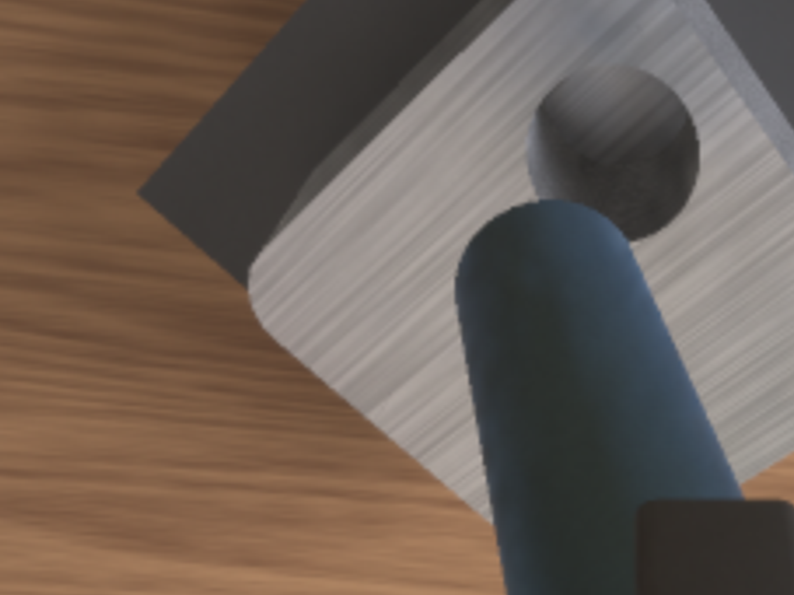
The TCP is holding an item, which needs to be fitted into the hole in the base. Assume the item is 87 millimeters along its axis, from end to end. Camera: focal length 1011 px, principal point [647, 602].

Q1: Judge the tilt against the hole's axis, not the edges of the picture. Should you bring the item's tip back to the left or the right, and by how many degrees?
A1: The right, 13°

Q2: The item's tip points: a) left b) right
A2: a

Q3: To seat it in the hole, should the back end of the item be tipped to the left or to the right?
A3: left

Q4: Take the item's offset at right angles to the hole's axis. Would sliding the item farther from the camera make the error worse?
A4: Yes

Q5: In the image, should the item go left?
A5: No

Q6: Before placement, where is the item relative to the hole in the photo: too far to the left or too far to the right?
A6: It's too far to the left.

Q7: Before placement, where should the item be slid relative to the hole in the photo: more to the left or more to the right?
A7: It should be slid more to the right.
